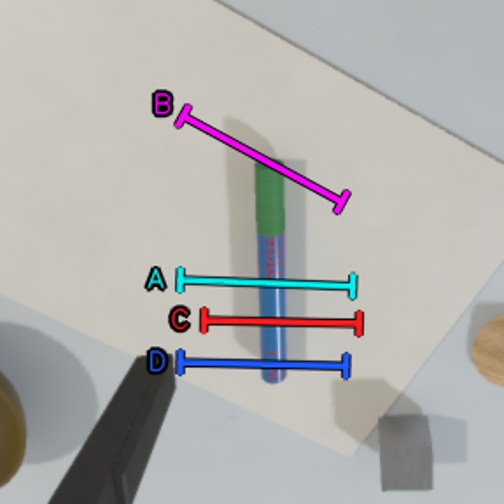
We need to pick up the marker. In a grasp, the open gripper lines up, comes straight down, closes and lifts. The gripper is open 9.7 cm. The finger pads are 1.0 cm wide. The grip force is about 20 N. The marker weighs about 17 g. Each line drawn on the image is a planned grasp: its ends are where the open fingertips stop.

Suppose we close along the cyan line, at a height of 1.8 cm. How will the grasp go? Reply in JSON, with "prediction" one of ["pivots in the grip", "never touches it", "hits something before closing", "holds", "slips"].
{"prediction": "never touches it"}
